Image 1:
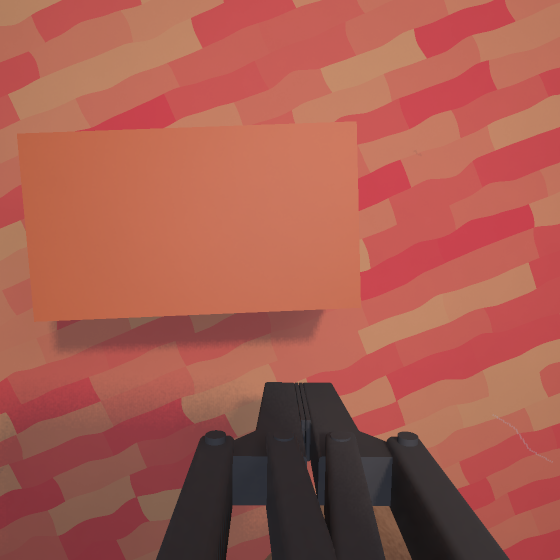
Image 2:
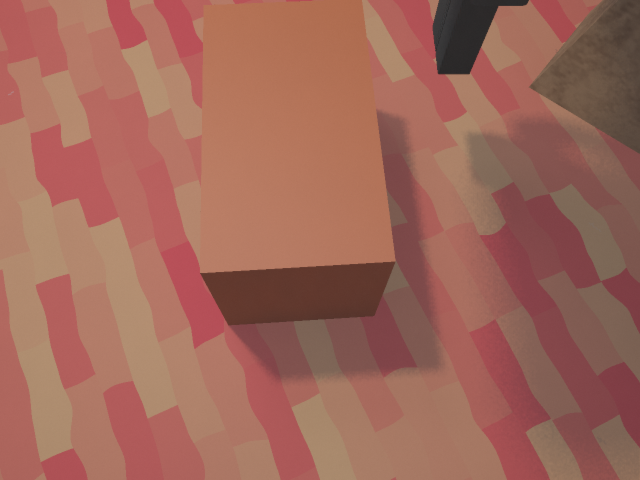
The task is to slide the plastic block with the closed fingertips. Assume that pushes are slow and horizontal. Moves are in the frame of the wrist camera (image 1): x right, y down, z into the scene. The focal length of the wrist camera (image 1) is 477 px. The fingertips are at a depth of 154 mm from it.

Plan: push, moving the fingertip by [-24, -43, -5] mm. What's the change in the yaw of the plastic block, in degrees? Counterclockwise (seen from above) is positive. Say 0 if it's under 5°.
0
